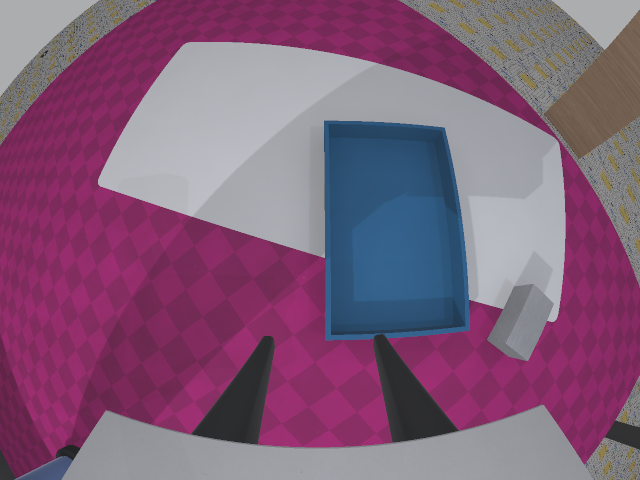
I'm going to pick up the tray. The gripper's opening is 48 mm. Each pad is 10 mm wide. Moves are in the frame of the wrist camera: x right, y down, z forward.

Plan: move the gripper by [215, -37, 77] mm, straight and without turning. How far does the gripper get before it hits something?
All the way

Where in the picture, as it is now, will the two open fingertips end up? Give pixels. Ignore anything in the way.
[530, 254] and [561, 252]

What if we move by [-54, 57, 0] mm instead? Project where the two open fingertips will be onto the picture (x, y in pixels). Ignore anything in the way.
[190, 420] and [269, 430]

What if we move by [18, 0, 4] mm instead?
[312, 340] and [406, 336]

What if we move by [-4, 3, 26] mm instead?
[274, 331] and [357, 330]

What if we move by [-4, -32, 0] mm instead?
[265, 278] and [368, 276]
